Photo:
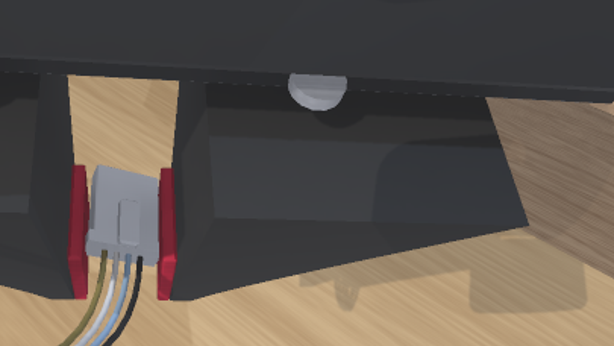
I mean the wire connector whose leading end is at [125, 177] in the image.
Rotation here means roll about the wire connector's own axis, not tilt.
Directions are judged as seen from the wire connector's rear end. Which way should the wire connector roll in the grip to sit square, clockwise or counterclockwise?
Counterclockwise
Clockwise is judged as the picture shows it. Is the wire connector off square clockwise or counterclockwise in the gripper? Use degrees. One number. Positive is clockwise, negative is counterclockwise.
+16
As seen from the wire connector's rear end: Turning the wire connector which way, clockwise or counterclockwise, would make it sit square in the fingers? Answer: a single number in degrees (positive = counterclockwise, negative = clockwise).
+16
